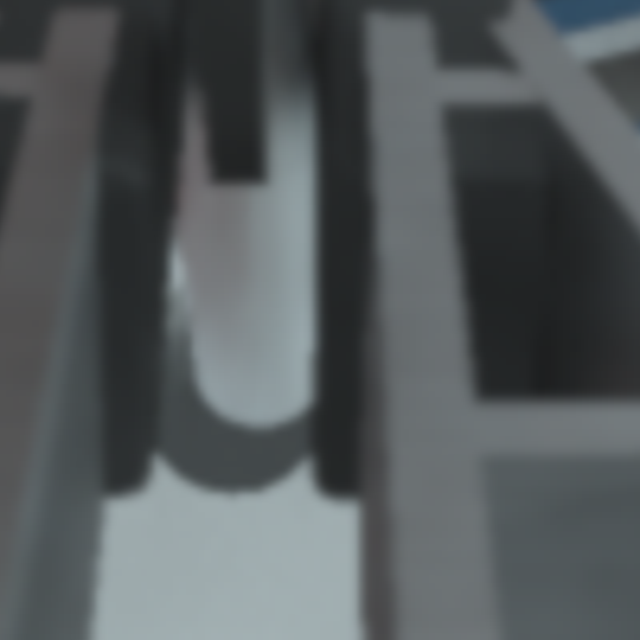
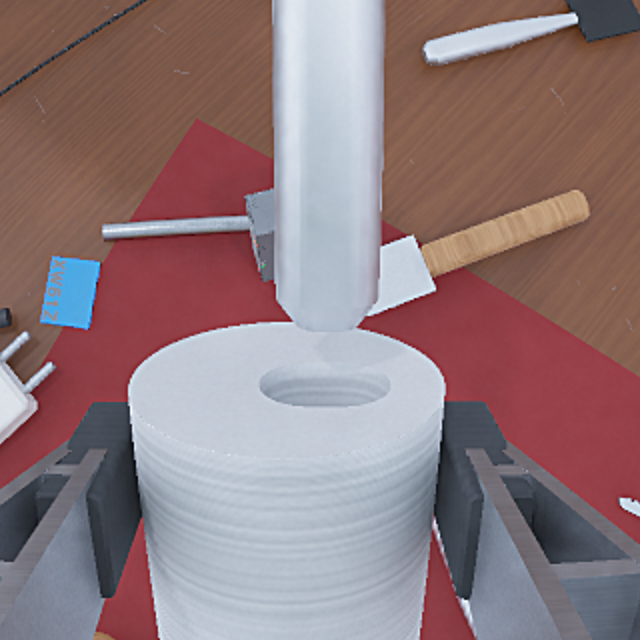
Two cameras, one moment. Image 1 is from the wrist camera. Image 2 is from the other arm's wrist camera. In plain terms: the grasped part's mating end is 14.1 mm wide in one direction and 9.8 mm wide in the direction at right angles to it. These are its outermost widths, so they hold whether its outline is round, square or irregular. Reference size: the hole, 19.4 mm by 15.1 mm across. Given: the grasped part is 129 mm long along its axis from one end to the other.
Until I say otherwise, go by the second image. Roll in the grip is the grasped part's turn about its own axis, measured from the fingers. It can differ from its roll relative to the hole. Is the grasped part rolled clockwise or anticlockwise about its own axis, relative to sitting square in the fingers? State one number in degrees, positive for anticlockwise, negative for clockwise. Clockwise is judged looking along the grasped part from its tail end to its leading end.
0
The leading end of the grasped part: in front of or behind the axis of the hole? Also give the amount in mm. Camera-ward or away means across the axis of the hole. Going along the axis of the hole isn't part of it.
In front, 2.1 mm
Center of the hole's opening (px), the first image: [234, 379]
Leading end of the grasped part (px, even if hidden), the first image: [260, 348]
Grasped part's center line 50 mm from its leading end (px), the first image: [254, 147]
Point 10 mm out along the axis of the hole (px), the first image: [232, 350]
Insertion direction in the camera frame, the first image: [0.01, 0.46, 0.89]
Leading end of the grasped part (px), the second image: [327, 324]
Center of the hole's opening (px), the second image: [324, 383]
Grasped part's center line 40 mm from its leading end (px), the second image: [328, 28]
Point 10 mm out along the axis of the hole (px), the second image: [325, 319]
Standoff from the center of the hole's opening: 10.1 mm
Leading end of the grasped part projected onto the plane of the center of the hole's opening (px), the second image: [326, 389]
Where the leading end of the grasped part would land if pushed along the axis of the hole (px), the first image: [260, 378]
